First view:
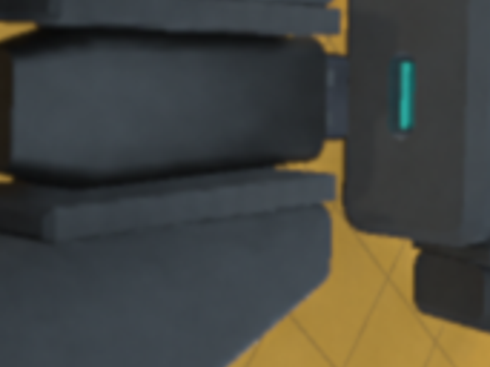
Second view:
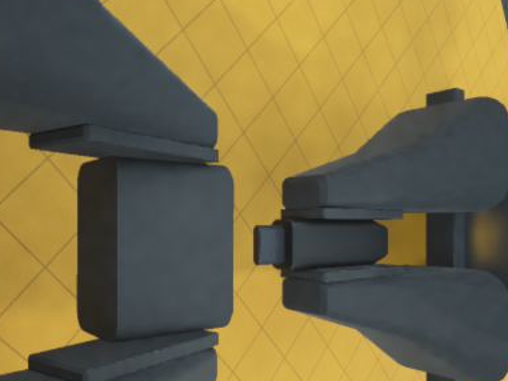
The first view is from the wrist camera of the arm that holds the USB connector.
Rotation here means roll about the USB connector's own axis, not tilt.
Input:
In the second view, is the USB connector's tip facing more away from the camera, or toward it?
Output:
toward
